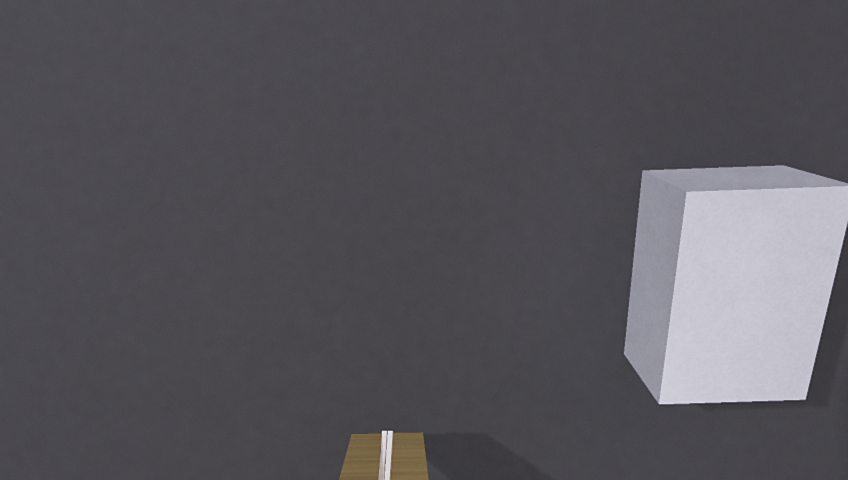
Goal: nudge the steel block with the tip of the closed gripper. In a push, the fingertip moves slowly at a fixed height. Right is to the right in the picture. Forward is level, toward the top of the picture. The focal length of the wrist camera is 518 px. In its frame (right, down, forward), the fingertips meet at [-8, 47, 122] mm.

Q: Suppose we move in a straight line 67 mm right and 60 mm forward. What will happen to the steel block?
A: It slides, and turns clockwise by about 35° (seen from above).
